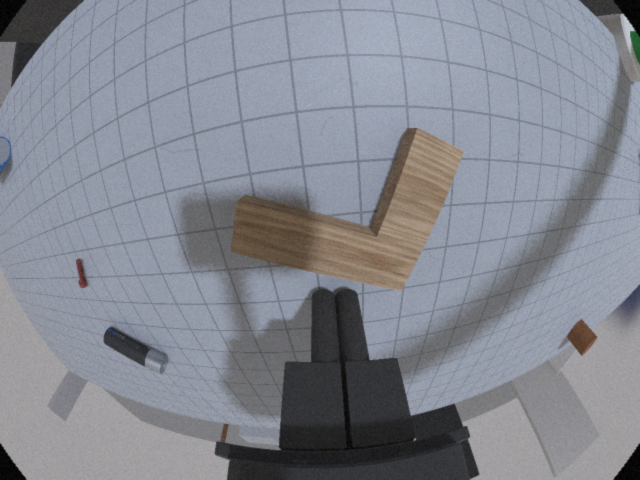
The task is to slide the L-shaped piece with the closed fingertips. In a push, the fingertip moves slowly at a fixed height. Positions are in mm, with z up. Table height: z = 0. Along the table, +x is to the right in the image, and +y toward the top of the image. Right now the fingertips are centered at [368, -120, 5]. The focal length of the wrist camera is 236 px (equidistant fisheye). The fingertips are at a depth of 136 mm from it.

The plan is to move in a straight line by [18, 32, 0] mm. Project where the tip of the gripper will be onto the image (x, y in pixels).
[369, 249]

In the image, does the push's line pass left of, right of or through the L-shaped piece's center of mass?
Right of it

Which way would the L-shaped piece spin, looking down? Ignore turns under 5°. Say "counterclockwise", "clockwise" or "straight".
counterclockwise
